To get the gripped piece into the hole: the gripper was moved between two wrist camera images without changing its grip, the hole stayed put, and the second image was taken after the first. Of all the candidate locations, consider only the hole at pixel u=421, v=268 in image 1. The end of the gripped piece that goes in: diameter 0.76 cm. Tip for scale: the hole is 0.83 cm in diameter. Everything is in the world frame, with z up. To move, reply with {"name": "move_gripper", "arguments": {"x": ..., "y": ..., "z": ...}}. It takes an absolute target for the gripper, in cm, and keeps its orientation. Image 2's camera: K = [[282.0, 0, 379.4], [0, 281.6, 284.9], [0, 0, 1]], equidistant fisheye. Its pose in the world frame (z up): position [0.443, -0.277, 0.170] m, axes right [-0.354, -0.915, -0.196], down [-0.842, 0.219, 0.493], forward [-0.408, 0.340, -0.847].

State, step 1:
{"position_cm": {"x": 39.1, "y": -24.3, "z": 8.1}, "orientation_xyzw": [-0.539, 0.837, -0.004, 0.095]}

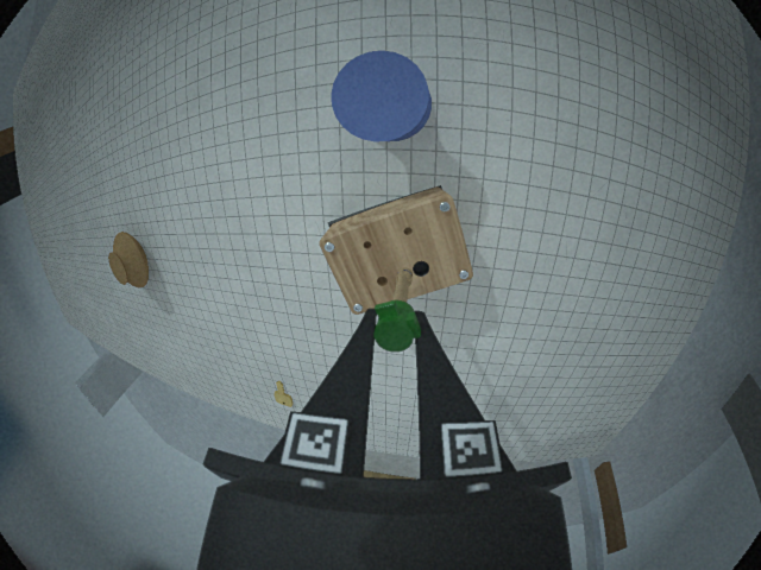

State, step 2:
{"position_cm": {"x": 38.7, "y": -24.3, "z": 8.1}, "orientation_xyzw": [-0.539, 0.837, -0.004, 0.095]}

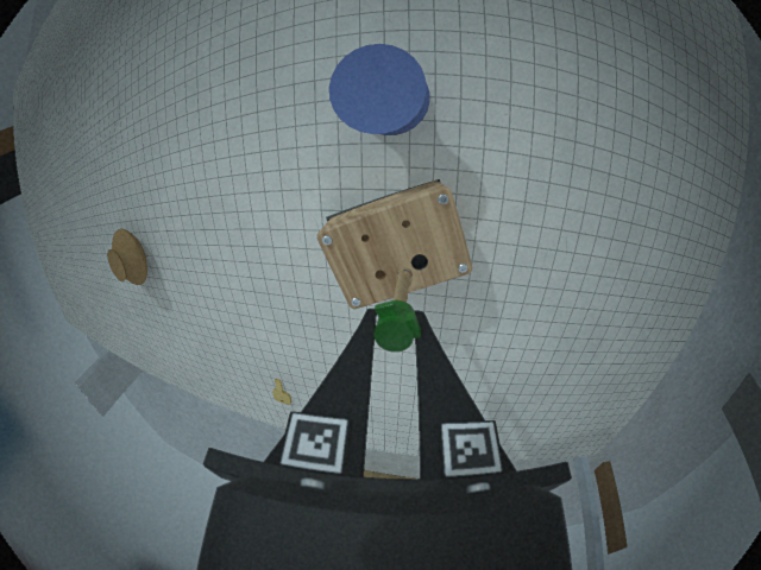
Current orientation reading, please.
[-0.539, 0.837, -0.004, 0.095]
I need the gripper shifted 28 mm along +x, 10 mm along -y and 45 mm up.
{"name": "move_gripper", "arguments": {"x": 41.5, "y": -25.3, "z": 12.6}}
